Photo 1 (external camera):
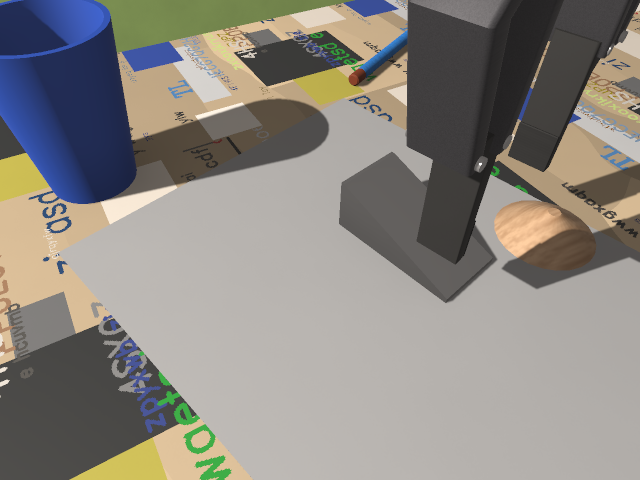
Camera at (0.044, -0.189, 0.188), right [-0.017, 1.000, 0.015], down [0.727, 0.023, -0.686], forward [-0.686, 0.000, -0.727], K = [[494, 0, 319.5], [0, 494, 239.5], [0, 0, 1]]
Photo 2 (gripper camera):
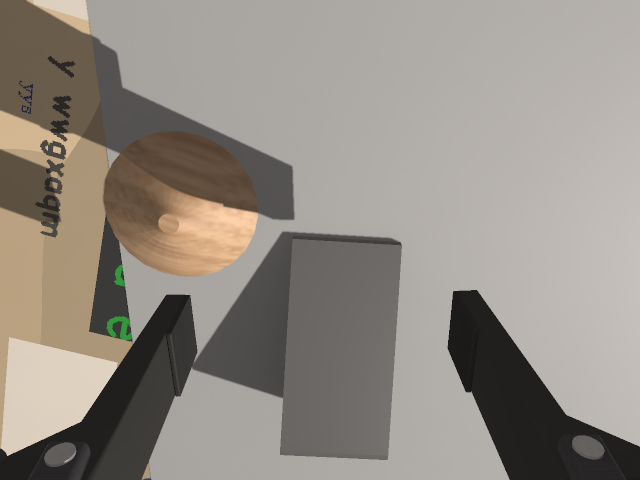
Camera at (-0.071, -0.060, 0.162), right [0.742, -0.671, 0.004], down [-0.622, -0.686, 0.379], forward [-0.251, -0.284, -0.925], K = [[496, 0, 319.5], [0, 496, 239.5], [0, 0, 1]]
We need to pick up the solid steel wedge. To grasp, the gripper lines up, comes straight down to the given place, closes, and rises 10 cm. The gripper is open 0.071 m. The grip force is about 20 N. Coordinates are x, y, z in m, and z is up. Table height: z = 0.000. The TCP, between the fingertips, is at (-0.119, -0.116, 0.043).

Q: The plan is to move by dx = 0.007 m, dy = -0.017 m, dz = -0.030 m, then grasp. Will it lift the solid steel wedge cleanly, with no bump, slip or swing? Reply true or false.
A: false

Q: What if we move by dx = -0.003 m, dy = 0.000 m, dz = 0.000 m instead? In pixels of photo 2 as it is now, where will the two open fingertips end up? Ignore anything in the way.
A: (187, 329) and (442, 325)

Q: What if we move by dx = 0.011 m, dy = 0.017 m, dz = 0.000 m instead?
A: (175, 257) and (446, 253)

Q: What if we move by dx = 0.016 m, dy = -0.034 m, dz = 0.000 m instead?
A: (320, 366) and (566, 363)

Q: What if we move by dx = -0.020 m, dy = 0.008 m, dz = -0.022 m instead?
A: (148, 308) and (367, 305)

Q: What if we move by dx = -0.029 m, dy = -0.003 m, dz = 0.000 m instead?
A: (136, 386) and (377, 383)

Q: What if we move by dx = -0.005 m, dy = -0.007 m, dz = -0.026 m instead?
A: (216, 303) and (429, 300)

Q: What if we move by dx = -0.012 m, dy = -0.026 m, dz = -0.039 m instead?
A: (247, 330) and (438, 327)
